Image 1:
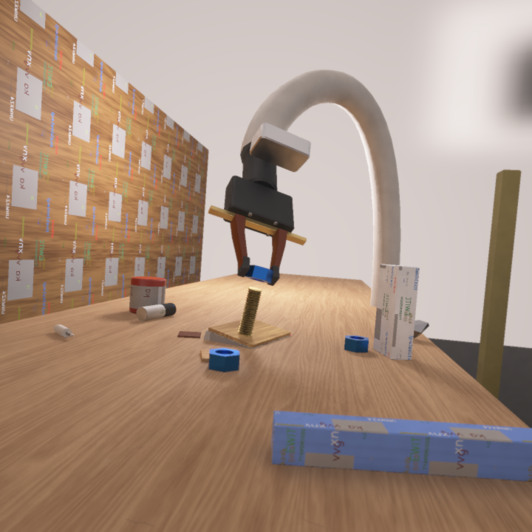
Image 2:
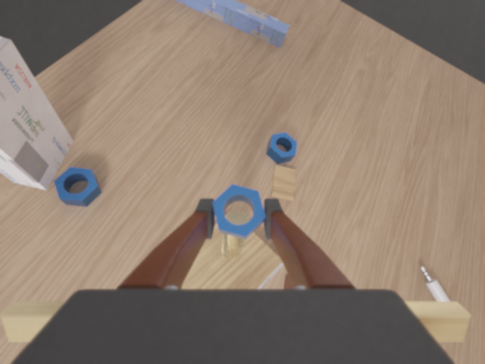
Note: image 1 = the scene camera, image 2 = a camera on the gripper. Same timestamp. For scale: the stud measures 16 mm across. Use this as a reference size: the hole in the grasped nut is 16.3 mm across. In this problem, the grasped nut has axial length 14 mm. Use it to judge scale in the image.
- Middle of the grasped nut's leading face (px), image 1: (257, 279)
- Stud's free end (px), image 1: (255, 289)
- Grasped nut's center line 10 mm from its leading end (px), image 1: (259, 271)
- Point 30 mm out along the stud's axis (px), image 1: (261, 262)
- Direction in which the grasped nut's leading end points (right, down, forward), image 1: [-0.25, 0.96, -0.12]
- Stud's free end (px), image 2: (237, 222)
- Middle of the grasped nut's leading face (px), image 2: (239, 214)
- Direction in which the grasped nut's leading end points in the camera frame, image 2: [0.00, 0.32, 0.95]
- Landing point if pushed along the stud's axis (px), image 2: (237, 221)
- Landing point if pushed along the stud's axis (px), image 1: (255, 289)
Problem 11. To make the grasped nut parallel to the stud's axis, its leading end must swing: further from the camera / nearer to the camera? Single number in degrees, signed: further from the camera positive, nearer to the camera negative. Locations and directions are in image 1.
+14
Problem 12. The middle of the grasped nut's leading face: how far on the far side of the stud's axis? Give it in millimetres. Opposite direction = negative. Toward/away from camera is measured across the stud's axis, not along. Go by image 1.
-0.1
